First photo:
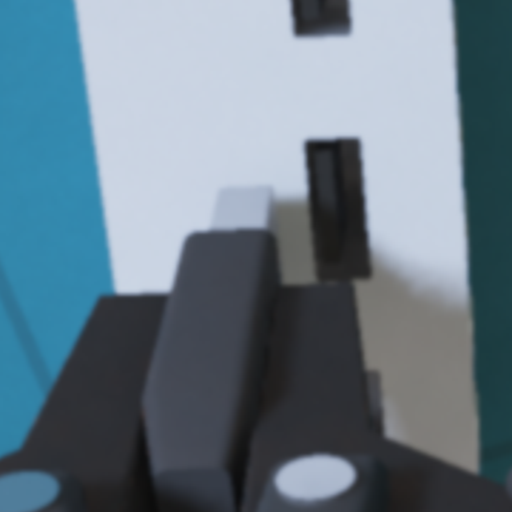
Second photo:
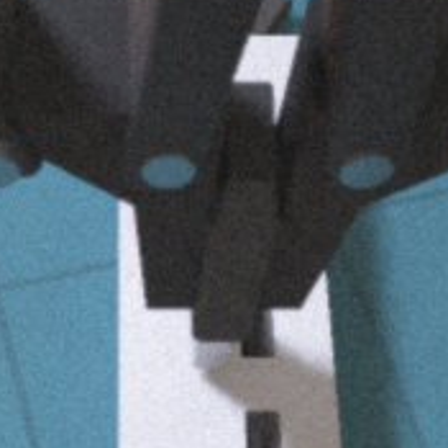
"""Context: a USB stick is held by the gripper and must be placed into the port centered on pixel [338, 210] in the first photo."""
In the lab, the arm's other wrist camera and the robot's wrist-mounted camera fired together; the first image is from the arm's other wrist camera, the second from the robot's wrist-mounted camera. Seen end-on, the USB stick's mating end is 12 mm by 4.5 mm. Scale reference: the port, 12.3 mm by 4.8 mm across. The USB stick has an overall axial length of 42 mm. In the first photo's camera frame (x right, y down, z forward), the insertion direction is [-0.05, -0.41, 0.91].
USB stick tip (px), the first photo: [253, 252]
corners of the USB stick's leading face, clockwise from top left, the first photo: [217, 186], [273, 183], [289, 316], [234, 318]
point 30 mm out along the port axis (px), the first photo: [314, 341]
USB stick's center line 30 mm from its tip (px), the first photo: [218, 445]
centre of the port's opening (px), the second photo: [256, 319]
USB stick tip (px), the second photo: [208, 327]
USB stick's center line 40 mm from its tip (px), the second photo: [248, 140]
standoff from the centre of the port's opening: 2.0 mm
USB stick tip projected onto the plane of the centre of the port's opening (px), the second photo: [206, 336]
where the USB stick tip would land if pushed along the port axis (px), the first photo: [256, 244]

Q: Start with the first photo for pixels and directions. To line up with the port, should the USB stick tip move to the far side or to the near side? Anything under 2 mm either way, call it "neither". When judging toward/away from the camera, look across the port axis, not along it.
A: near side

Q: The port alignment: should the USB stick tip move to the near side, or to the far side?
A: near side

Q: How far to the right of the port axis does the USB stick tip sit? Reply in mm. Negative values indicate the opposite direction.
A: -5.8

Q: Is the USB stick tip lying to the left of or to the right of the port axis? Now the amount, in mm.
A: left, 5.8 mm

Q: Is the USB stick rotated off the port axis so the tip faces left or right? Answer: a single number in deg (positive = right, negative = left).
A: -2

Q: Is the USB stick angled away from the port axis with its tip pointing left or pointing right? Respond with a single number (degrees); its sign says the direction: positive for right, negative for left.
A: -2

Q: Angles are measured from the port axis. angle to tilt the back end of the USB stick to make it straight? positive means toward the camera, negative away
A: +7°

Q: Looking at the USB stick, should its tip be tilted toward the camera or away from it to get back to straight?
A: away

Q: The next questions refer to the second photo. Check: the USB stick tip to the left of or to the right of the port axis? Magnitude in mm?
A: left, 6.3 mm
